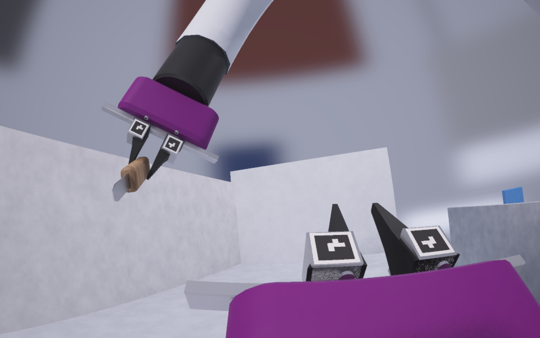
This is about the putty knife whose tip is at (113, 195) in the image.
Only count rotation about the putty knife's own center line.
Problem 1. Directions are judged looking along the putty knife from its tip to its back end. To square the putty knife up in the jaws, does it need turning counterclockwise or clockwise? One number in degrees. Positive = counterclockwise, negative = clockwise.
-31

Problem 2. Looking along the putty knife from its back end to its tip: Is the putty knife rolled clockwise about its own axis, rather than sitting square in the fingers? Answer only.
yes

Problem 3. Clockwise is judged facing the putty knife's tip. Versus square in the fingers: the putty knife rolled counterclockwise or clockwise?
counterclockwise
